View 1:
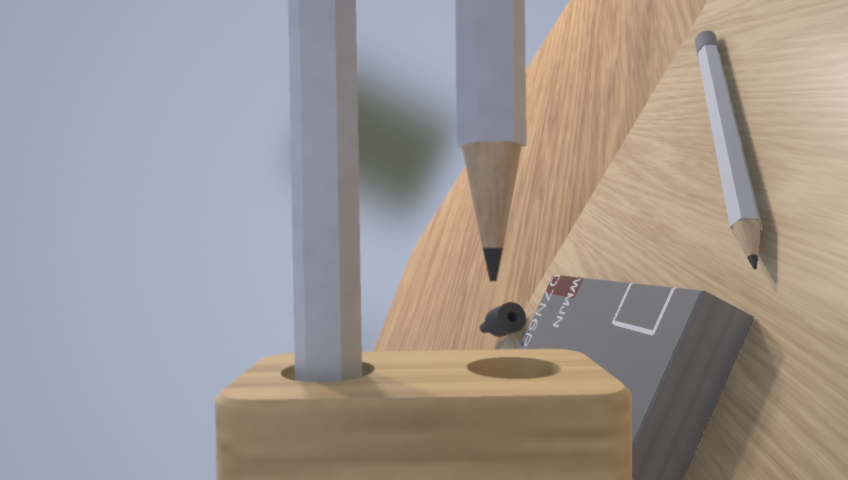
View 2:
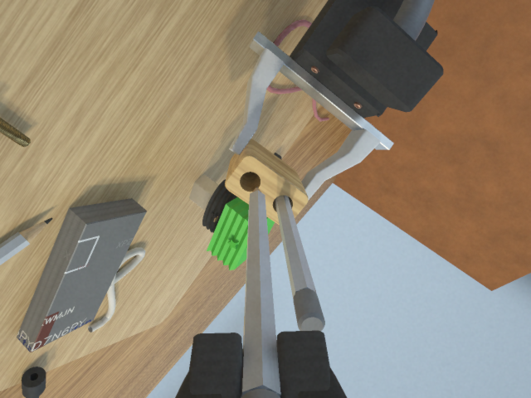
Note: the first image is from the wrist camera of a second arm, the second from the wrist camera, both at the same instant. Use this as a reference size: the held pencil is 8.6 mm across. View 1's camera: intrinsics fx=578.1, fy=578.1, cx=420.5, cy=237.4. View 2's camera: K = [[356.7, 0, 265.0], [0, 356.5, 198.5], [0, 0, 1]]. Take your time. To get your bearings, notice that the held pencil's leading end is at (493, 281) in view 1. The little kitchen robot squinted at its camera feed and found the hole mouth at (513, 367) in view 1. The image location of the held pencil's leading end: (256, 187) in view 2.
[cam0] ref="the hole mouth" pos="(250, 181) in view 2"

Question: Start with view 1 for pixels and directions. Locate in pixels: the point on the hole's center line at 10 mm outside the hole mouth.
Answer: (512, 289)
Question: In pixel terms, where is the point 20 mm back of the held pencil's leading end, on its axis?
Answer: (491, 119)
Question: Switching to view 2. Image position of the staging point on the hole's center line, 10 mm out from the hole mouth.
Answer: (250, 187)
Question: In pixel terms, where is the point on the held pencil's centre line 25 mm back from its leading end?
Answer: (257, 204)
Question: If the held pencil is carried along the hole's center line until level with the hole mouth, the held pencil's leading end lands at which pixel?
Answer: (256, 181)
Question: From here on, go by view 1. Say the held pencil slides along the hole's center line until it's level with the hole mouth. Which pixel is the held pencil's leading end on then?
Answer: (494, 371)
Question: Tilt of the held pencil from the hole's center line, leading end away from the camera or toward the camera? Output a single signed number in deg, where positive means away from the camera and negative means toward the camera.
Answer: -1
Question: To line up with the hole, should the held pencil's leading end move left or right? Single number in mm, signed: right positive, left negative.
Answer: 2
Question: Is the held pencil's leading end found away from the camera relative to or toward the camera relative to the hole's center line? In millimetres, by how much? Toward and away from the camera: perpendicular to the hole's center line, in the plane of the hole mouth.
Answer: 3 mm toward
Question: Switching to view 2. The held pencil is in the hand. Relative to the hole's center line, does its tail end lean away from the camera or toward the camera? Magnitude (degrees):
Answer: 0°
